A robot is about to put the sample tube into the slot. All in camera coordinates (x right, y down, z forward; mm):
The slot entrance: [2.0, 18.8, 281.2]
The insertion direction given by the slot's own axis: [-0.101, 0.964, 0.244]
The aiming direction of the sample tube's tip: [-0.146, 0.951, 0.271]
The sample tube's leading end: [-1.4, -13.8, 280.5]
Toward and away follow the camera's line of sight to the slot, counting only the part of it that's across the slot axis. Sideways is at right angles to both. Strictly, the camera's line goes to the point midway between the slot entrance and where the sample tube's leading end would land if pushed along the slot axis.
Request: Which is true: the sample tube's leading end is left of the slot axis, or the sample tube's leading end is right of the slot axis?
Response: Left
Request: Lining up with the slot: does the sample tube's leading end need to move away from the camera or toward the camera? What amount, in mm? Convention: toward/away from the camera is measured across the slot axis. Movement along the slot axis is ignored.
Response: Toward, 7.1 mm
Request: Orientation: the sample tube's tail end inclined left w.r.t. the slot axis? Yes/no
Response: No
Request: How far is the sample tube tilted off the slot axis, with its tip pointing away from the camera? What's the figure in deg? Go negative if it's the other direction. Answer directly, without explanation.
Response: +2
